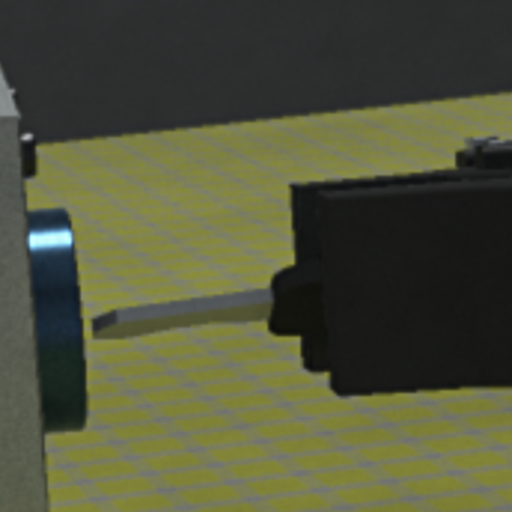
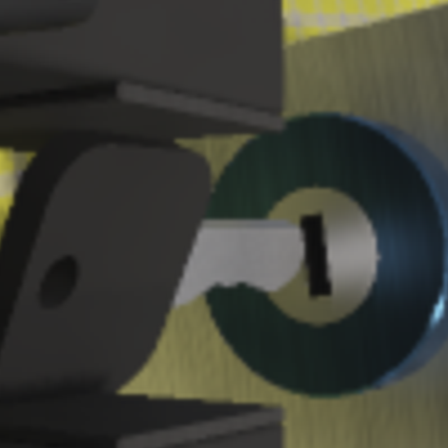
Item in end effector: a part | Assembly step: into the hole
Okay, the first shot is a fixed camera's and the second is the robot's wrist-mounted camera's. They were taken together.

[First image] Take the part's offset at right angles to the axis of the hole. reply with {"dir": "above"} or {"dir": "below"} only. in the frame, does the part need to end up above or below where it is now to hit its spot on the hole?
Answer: {"dir": "above"}

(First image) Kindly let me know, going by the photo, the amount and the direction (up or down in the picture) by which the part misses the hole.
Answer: Down, 1.4 mm

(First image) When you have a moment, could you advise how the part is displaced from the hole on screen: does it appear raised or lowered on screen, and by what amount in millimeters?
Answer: Lowered, 1.4 mm

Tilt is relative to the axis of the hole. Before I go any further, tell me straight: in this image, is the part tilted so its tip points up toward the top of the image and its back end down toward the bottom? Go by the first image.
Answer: No

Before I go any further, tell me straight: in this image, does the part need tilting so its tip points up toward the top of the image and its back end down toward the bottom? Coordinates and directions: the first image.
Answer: Yes
